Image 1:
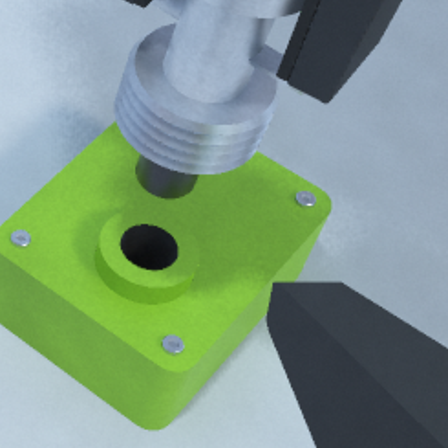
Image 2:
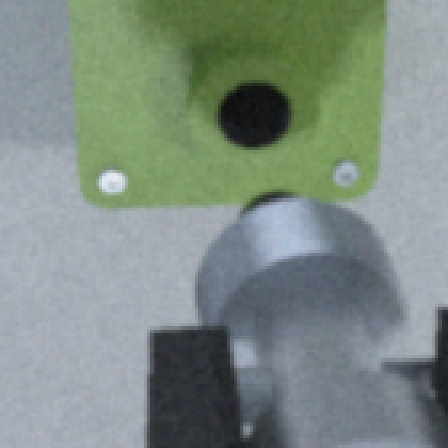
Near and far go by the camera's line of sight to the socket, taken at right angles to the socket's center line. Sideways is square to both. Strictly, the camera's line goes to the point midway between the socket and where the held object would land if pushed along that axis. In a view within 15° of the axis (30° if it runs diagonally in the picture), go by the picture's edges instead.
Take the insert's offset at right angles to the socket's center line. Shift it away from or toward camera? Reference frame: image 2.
Toward

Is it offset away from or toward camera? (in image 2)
Away

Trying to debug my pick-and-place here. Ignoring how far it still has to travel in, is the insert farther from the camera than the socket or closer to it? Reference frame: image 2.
Farther

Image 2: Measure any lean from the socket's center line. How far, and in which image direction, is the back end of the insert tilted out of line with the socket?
2° to the right

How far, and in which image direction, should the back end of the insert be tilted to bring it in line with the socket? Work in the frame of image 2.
2° to the left

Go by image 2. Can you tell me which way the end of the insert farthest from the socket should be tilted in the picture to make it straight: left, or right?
Left
